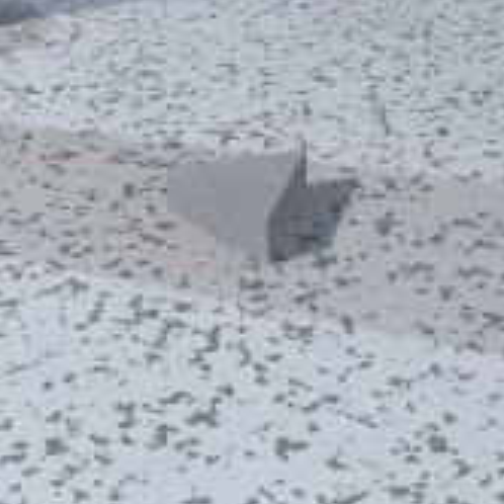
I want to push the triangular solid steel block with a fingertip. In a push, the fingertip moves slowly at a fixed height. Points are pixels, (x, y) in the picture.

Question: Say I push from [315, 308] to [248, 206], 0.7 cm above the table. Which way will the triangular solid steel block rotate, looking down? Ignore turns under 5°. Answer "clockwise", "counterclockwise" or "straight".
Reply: clockwise
